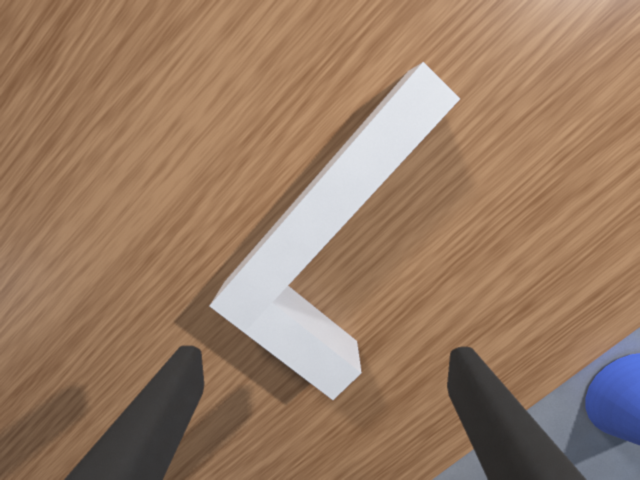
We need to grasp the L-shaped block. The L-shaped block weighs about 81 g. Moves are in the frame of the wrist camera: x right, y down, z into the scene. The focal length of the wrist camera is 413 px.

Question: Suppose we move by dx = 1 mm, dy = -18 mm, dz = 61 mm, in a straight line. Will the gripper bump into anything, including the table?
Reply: Yes

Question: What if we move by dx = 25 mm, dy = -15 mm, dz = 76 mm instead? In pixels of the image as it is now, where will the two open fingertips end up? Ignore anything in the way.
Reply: (302, 285) and (450, 286)

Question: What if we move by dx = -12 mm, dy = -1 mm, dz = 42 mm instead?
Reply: (202, 331) and (381, 332)

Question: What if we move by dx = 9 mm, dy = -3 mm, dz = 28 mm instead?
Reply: (251, 336) and (449, 337)

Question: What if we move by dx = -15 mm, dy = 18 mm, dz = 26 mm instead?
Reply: (179, 397) and (379, 398)

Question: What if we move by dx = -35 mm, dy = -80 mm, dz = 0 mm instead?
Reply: (78, 85) and (322, 85)

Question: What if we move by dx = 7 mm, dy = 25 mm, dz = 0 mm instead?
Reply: (228, 455) and (473, 458)

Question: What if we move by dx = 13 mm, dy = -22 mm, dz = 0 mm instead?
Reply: (247, 290) and (492, 291)
